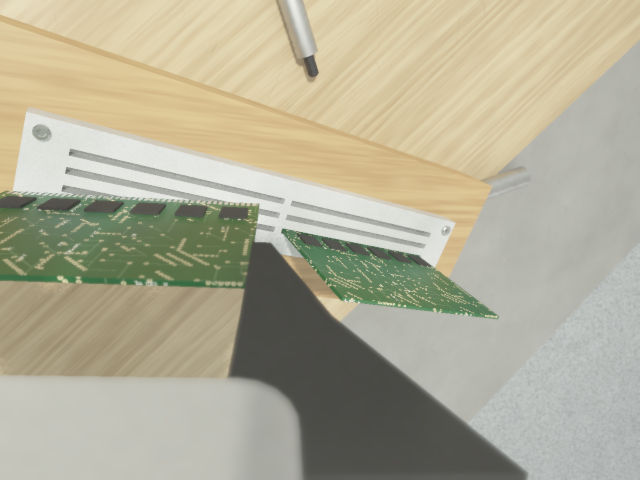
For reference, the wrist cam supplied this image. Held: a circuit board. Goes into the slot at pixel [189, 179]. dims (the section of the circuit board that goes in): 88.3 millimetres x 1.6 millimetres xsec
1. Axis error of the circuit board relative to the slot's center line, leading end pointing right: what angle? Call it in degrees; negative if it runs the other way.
17

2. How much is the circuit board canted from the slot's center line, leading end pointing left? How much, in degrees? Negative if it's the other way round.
-17

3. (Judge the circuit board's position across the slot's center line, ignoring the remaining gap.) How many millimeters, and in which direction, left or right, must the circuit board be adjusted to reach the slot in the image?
21 mm, right

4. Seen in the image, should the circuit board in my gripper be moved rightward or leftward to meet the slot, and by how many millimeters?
Rightward, 21 mm

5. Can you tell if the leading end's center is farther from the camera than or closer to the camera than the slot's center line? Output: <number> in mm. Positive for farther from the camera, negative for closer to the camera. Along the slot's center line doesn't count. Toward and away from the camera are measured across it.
-8

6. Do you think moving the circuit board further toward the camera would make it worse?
Yes

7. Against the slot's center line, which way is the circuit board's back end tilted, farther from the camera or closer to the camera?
Closer

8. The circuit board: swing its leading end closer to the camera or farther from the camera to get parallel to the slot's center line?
Closer

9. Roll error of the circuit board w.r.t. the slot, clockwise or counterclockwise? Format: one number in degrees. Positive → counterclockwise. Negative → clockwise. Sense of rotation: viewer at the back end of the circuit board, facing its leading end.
16

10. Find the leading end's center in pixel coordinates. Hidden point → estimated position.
[136, 199]

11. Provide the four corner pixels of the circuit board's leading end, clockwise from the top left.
[12, 190], [253, 203], [253, 207], [13, 195]

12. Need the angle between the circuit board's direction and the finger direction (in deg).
0

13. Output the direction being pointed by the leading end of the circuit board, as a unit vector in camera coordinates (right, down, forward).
[-0.08, -0.34, 0.94]

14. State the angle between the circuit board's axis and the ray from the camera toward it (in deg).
22

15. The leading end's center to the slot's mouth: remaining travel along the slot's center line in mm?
21 mm

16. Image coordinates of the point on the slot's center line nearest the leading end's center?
[199, 196]

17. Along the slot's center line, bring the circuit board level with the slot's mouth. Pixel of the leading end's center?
[131, 181]

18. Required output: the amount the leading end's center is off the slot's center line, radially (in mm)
22
